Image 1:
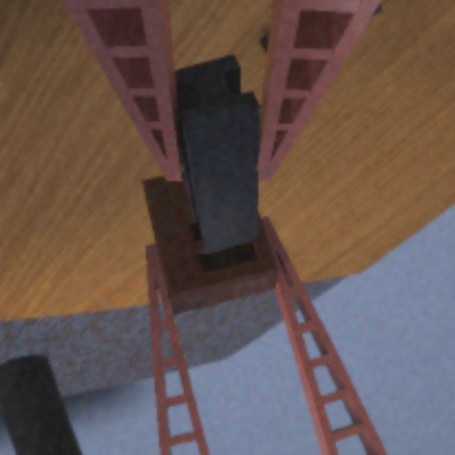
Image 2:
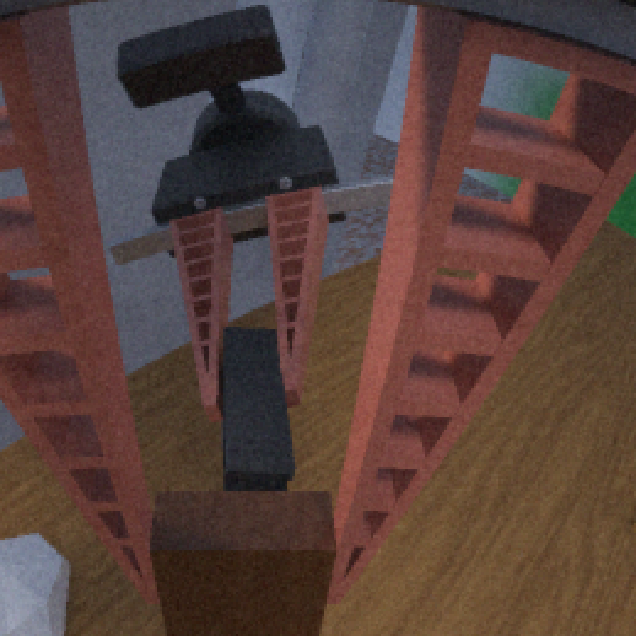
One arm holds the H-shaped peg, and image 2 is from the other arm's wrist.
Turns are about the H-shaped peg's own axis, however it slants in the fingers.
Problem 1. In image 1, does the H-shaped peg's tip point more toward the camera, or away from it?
Away
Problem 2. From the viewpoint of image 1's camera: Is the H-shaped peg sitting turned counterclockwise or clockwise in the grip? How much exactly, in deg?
Counterclockwise, 19°
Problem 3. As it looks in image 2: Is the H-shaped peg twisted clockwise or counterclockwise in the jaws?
Clockwise
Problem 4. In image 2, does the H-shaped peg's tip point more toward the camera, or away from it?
Toward
